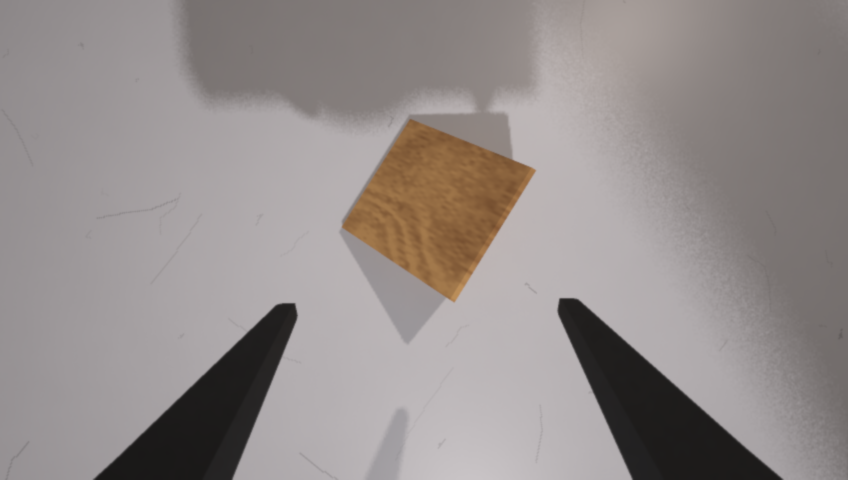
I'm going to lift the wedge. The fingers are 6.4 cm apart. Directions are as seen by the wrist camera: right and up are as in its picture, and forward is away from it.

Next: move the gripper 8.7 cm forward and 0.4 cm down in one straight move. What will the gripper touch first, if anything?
The table

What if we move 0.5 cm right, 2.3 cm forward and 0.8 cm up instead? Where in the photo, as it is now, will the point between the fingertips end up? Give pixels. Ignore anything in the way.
(443, 266)

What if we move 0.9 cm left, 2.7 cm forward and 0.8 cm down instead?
(398, 316)

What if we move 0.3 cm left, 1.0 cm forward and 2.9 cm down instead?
(416, 409)

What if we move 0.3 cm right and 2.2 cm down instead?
(439, 395)
